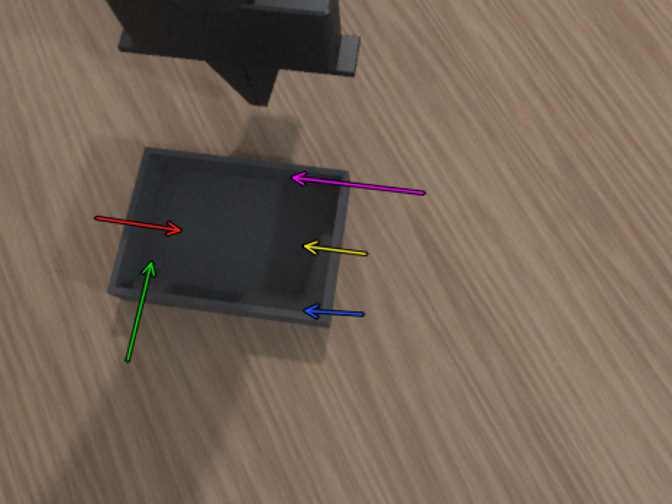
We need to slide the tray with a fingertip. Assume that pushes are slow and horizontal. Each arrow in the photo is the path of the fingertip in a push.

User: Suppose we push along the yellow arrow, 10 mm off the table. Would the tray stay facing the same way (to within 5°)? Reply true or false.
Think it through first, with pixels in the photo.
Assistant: The push goes from (365, 253) to (305, 246).
In the photo, it goes mostly left.
The center of mass is at (237, 238).
The push's line passes through the center of mass.
Pushing left, through the center of mass, slides it with almost no turn.
Answer: true
